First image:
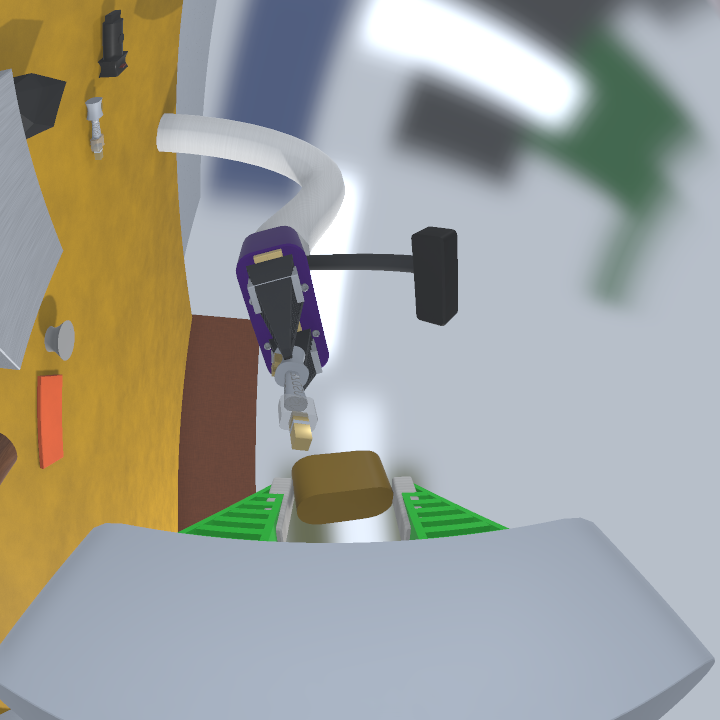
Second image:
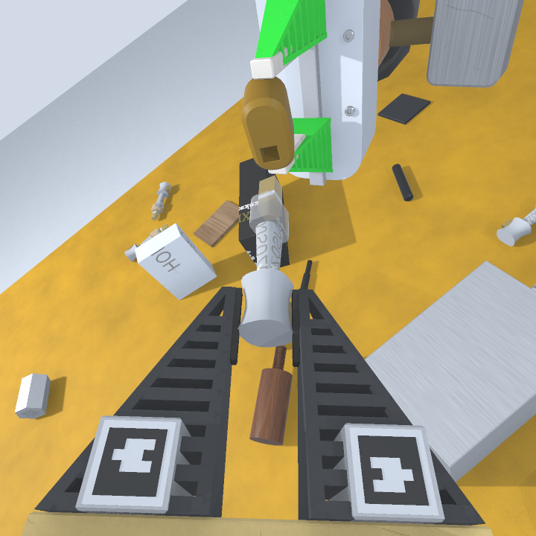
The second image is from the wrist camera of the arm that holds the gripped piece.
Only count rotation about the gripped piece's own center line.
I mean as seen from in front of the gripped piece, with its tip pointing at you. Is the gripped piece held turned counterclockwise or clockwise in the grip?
clockwise
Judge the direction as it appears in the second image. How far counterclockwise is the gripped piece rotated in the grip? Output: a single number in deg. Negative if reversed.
29
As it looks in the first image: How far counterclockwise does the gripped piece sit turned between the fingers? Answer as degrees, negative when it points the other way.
-29
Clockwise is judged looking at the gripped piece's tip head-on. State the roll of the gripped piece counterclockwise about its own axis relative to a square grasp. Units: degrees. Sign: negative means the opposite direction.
-29
